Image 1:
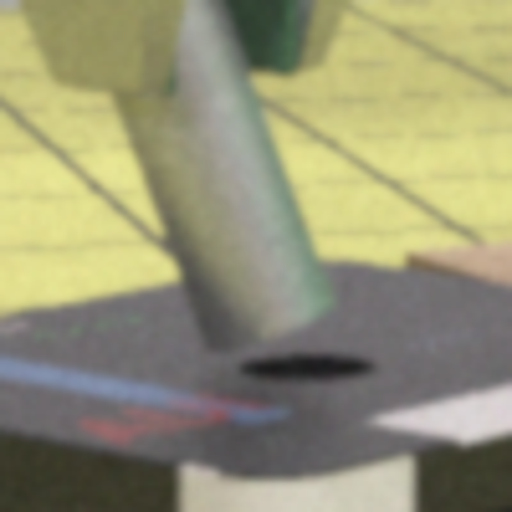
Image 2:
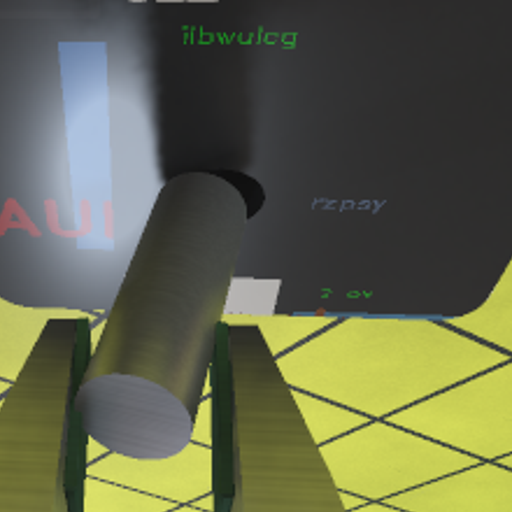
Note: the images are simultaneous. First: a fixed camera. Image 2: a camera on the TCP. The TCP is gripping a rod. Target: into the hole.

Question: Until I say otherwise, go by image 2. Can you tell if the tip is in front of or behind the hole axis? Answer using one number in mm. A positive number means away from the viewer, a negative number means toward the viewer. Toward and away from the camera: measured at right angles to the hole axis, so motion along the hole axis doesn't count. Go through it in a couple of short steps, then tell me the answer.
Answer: Image 2: tip at (200, 211), hole at (218, 198)
Image 1: tip at (272, 327), hole at (308, 367)
Let g be the gap along the axis, d the offset away from image 2's camera, and s the offset to the right in image 2
s ≈ -2.7 mm
In image 2 it looks 1.8 mm out along the axis: 0.78 g + 0.63 d + 0.01 s = 1.8
In image 1 it looks 4.1 mm out along the axis: 0.98 g - 0.13 d + 0.16 s = 4.1
Solving: g = 4.3 mm, d = -2.4 mm
So: -2.4
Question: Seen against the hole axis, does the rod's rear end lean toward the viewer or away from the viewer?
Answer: toward
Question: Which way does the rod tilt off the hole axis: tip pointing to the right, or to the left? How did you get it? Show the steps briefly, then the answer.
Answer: Tip at (200, 211)
30 mm back along its center line: (156, 346)
If it were straight, that would be at (204, 393)
The difference has a component of 45.0 px to the left
At about 7.97 px/mm, that's 45.0 / 7.97 = 5.6 mm
Its rear end leans asin(5.6 / 30) = 11° that way, so its tip points to the right
So: right
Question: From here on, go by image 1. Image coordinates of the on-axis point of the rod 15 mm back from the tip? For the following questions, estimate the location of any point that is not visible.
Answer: (219, 188)
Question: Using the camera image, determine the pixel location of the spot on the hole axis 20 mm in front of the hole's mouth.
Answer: (308, 171)
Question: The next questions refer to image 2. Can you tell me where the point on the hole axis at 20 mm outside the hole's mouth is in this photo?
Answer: (222, 309)
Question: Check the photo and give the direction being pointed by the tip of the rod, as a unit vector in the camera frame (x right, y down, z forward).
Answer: [0.30, -0.58, 0.76]
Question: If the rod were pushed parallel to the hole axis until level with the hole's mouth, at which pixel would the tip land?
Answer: (200, 189)
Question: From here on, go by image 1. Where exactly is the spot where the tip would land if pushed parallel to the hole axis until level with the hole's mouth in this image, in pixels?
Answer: (272, 369)
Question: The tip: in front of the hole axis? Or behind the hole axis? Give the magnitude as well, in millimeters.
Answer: 0.6 mm in front
